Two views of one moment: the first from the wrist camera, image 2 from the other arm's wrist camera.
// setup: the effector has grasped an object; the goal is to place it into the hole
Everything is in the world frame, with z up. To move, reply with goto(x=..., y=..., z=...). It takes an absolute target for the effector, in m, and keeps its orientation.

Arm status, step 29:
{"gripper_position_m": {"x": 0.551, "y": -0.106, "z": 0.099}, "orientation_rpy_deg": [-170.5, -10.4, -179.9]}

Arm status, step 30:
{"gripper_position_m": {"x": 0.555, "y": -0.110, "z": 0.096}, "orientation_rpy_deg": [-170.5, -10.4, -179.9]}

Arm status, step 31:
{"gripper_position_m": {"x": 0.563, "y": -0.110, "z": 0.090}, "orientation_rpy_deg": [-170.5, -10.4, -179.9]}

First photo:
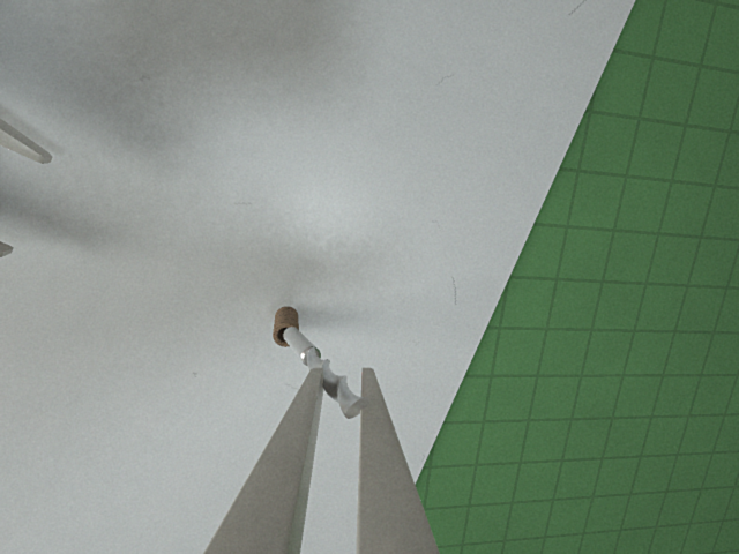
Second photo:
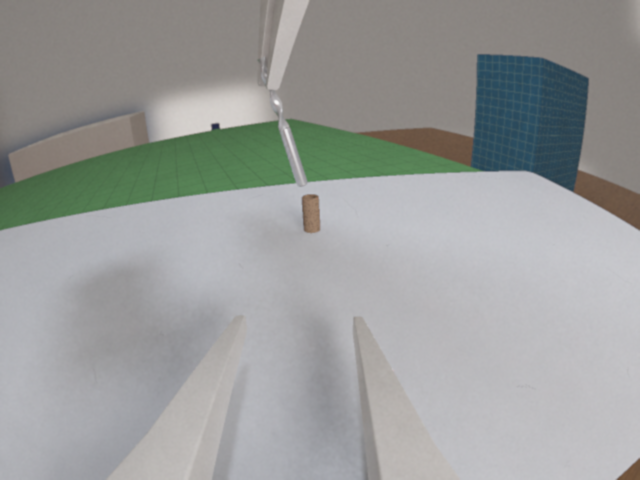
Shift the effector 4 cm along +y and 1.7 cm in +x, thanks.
goto(x=0.580, y=-0.070, z=0.090)
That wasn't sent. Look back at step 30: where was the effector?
{"x": 0.555, "y": -0.110, "z": 0.096}
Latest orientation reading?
[-170.5, -10.4, -179.9]
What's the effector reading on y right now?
-0.110
